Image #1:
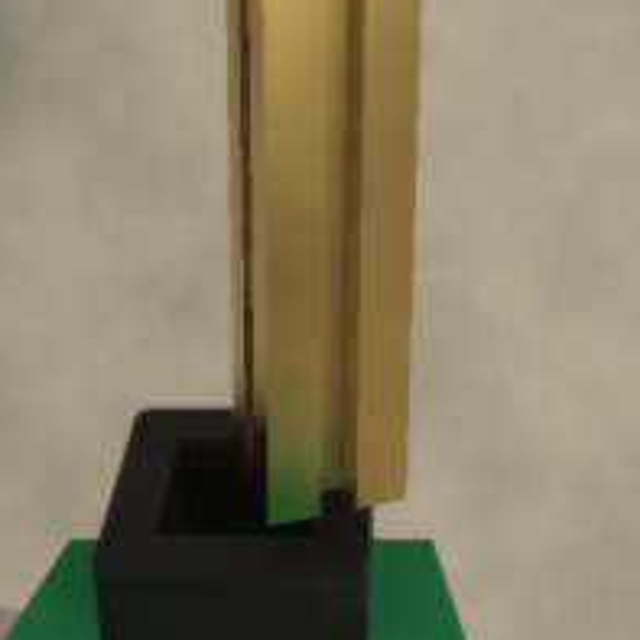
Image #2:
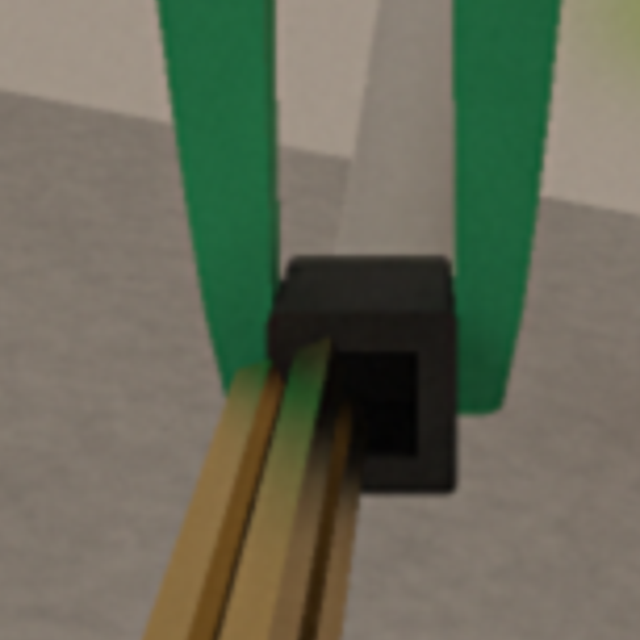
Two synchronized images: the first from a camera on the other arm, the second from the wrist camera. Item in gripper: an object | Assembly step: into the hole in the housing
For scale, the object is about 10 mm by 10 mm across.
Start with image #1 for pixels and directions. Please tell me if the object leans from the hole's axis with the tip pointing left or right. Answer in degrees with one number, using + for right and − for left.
-2.2
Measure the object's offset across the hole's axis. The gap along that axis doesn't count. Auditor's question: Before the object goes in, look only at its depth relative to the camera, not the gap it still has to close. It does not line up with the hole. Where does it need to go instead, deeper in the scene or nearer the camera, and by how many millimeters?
Deeper in the scene, 2 mm
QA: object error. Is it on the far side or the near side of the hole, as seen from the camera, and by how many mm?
Near side, 2 mm
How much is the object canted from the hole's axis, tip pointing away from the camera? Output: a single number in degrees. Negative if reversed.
-5.1
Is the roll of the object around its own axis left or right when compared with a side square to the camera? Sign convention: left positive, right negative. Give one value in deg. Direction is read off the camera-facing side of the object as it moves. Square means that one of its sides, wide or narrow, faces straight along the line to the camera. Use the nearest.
-16.8
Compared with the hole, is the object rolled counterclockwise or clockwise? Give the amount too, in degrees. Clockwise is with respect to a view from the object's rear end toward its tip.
counterclockwise, 20.2°
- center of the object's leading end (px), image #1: (317, 473)
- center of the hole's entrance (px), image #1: (242, 484)
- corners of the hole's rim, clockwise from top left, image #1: (179, 438), (320, 438), (311, 535), (155, 535)
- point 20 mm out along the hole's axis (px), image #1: (227, 249)
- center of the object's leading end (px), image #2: (303, 398)
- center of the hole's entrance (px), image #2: (362, 405)
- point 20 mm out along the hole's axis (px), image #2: (356, 469)
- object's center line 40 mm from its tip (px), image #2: (257, 592)
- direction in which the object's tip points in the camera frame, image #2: [0.02, -0.27, 0.96]
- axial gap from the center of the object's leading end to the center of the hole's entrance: 2 mm
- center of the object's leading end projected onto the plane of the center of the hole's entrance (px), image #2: (304, 392)
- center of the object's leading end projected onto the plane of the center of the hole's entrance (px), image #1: (318, 496)
